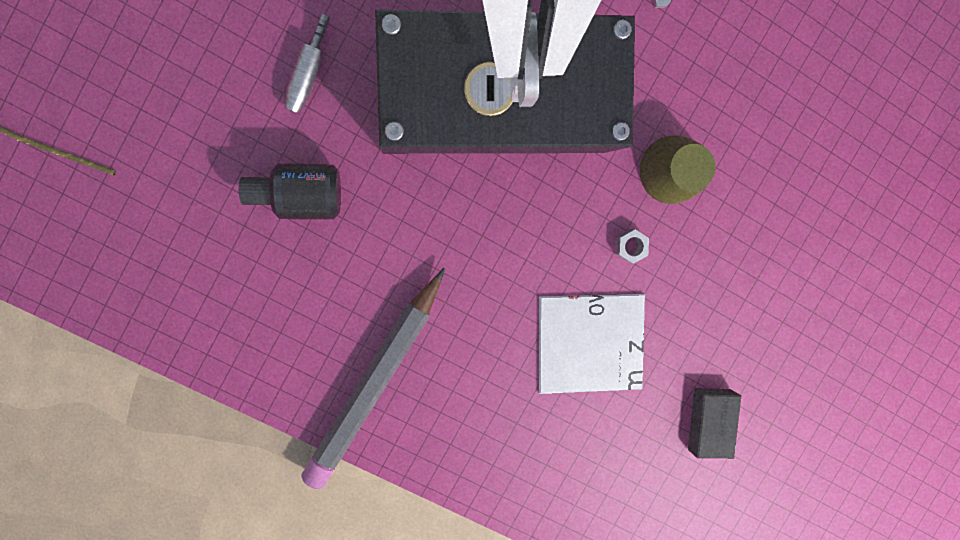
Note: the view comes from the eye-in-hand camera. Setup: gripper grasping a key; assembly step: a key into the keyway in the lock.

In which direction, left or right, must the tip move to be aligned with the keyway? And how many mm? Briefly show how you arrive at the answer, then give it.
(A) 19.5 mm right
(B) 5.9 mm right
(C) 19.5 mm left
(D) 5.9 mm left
Tip at [514, 89], keyway at [490, 88]
Gap along the axis ≈ 15.9 mm
Pushed straight in, it lands at [506, 97]
Its miss has a component of 16.3 px right
Scale that way ≈ 2.75 px/mm
Offset = 16.3 / 2.75 = 5.9 mm
So: D
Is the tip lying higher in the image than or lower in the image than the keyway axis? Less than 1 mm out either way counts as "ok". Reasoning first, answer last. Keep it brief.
Tip at [514, 89], keyway at [490, 88]
Gap along the axis ≈ 15.9 mm
Pushed straight in, it lands at [506, 97]
Its miss has a component of 9.0 px down in the image
Scale that way ≈ 2.86 px/mm
Offset = 9.0 / 2.86 = 3.1 mm
So: Lower
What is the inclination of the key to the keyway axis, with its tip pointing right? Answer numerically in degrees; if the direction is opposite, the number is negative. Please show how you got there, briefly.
Tip at [514, 89]
50 mm back along its center line: [530, 54]
If it were straight, that would be at [548, 55]
The difference has a component of 18.6 px left
At about 3.89 px/mm, that's 18.6 / 3.89 = 4.8 mm
Its top leans asin(4.8 / 50) = 6° that way, so its tip points right
So: 6
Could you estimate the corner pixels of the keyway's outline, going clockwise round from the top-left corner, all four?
[486, 75], [494, 75], [494, 101], [486, 101]
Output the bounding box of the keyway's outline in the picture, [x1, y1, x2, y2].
[486, 75, 494, 101]
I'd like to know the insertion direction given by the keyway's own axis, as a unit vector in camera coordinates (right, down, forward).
[-0.12, -0.12, 0.99]
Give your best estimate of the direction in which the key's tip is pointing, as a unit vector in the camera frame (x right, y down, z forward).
[-0.02, -0.12, 0.99]
